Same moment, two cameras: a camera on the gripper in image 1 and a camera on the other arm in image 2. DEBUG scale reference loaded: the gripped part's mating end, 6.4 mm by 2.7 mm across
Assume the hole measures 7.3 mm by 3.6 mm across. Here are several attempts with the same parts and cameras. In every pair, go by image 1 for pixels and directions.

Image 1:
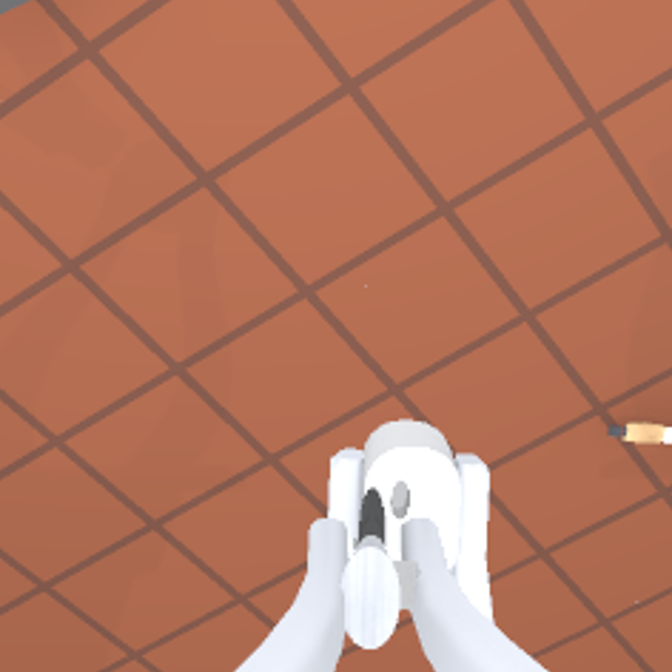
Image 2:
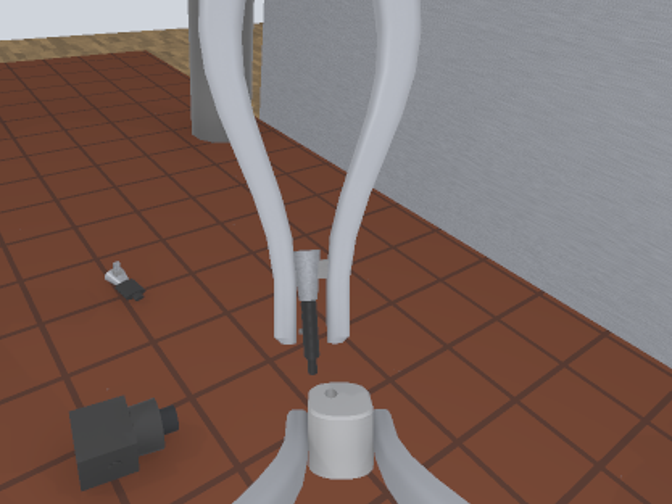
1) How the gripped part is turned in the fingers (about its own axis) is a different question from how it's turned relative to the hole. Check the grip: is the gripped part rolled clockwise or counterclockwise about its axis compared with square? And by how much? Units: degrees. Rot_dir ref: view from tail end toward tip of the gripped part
1.1° clockwise
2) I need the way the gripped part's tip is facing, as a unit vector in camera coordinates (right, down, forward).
[0.04, 0.10, 0.99]

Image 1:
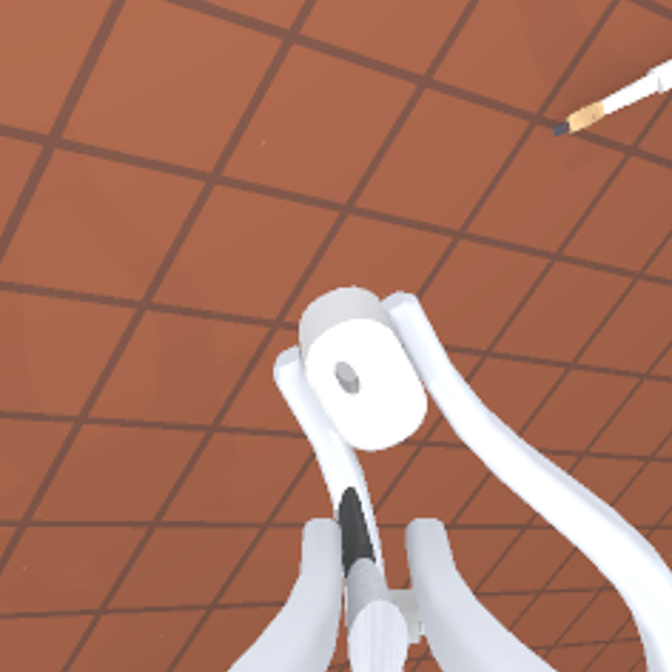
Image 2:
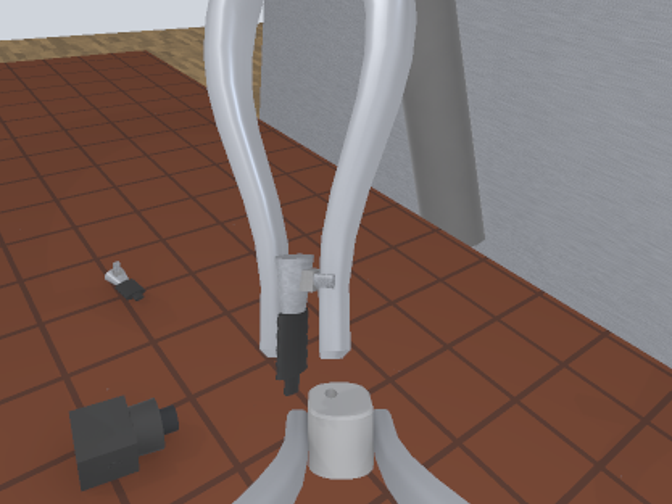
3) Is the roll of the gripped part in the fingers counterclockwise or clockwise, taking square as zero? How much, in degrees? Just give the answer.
0.4° clockwise
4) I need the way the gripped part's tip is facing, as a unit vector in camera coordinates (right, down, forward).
[-0.13, -0.16, 0.98]

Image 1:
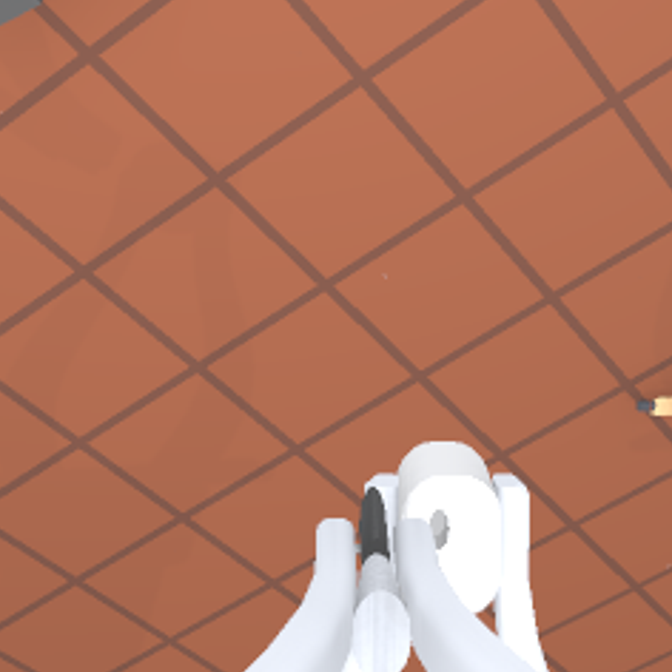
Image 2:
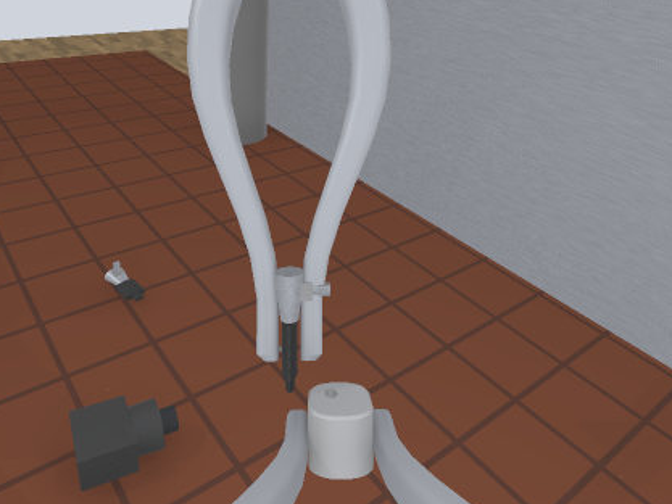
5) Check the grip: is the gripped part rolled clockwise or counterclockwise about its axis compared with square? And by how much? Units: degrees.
0.0°
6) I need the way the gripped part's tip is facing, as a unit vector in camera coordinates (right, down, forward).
[-0.01, -0.11, 0.99]

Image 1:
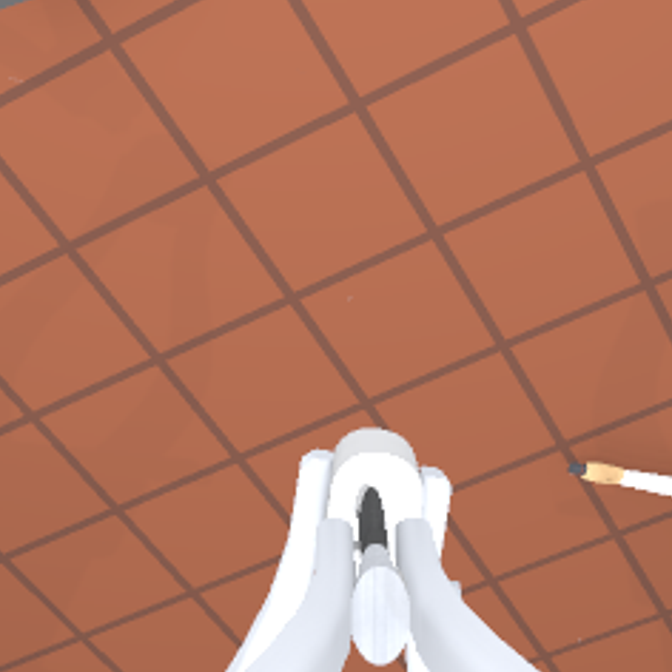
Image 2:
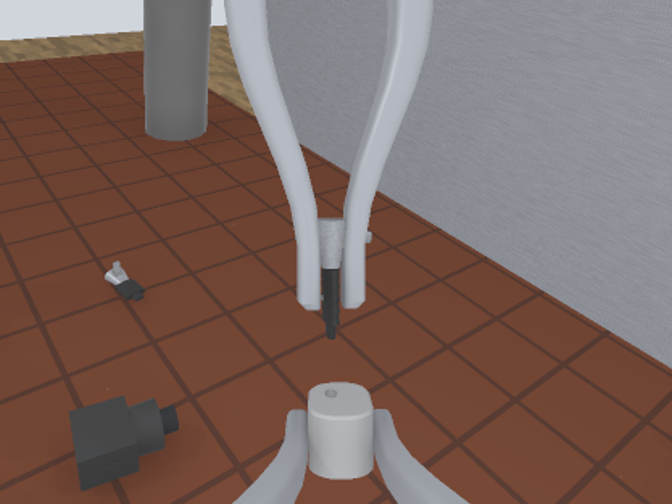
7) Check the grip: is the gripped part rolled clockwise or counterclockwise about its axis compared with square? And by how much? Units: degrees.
0.0°
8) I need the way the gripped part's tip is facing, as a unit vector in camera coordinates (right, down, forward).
[-0.01, 0.01, 1.00]

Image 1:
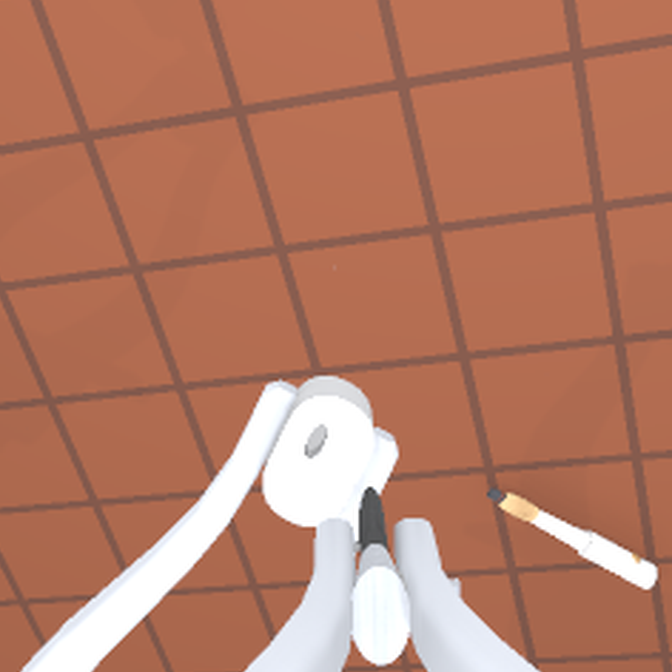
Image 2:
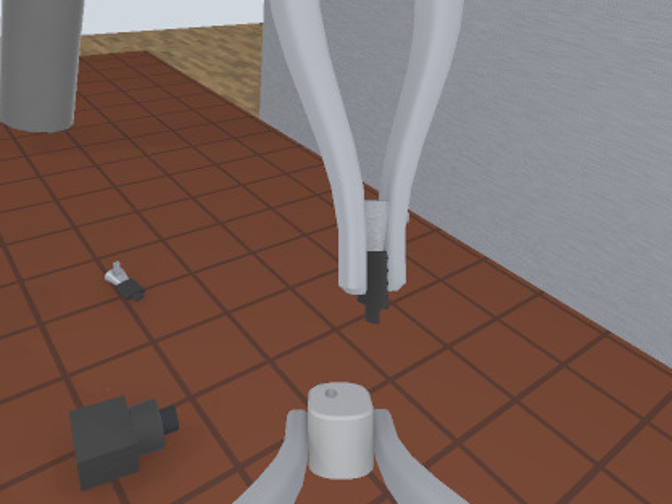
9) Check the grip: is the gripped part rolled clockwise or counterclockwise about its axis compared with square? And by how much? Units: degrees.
1.8° counterclockwise
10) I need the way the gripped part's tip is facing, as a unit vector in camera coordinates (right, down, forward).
[-0.01, 0.01, 1.00]

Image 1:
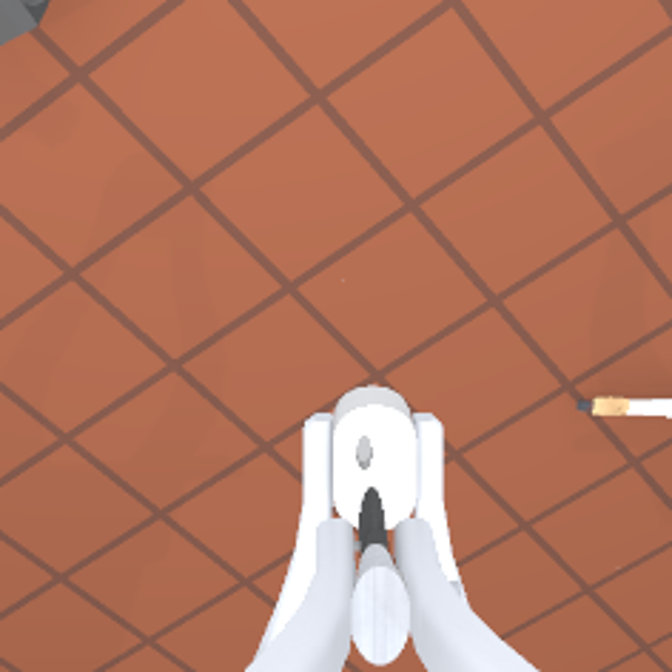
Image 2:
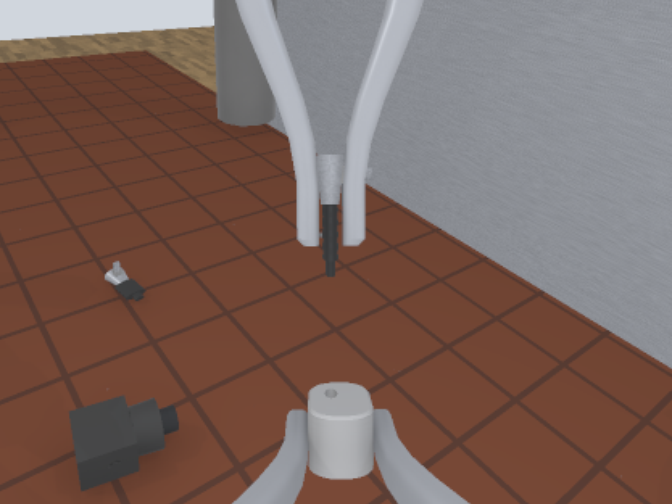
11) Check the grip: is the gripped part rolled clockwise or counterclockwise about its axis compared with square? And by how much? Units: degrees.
0.0°
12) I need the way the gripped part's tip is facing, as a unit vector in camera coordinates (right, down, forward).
[-0.01, 0.01, 1.00]
